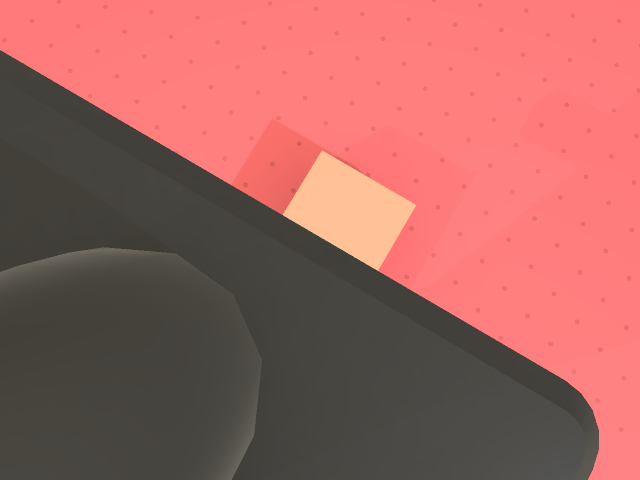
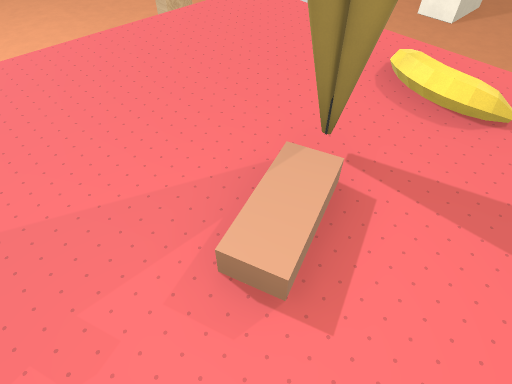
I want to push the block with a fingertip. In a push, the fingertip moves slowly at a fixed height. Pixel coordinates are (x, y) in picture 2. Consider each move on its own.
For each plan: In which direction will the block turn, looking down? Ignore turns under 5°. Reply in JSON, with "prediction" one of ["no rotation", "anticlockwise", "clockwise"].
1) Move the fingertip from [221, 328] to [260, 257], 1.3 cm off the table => {"prediction": "no rotation"}
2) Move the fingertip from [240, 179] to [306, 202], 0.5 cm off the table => {"prediction": "clockwise"}
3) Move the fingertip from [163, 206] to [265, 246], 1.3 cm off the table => {"prediction": "anticlockwise"}
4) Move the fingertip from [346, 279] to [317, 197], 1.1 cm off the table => {"prediction": "anticlockwise"}
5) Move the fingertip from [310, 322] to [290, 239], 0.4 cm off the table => {"prediction": "clockwise"}
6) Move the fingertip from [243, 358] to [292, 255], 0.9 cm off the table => {"prediction": "anticlockwise"}
